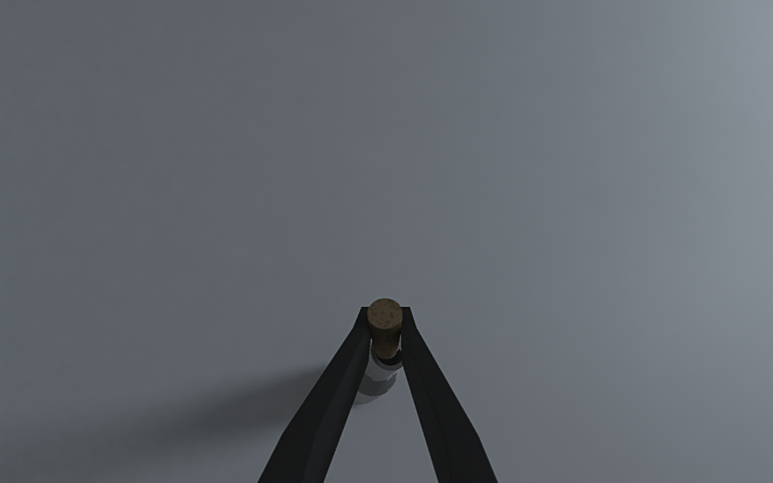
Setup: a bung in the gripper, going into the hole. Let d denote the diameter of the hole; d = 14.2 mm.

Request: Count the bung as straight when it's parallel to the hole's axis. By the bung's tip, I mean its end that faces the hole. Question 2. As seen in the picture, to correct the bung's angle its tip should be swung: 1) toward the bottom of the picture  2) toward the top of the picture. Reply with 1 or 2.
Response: 2
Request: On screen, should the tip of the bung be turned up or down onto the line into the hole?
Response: up
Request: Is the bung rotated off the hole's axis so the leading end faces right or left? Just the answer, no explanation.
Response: right
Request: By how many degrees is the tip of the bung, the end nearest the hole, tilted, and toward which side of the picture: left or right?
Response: 11° to the right
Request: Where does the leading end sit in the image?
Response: [386, 348]
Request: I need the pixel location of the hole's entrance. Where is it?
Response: [390, 350]
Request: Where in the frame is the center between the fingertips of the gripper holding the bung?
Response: [385, 323]
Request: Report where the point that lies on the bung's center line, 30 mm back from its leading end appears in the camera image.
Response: [384, 315]
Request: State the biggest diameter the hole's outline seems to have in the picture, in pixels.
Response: 31 px
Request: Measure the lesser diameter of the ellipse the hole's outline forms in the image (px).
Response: 29 px
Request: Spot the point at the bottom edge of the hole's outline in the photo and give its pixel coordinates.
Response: [390, 365]
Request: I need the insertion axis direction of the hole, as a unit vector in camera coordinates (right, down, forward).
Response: [-0.18, 0.41, 0.89]
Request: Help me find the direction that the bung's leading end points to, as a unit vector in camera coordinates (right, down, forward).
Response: [0.02, 0.64, 0.77]
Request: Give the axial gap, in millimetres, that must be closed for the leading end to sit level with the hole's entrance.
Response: 1.8 mm
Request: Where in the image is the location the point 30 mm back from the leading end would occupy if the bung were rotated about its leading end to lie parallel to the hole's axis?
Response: [399, 334]
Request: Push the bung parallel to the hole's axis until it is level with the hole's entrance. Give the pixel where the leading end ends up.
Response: [385, 349]
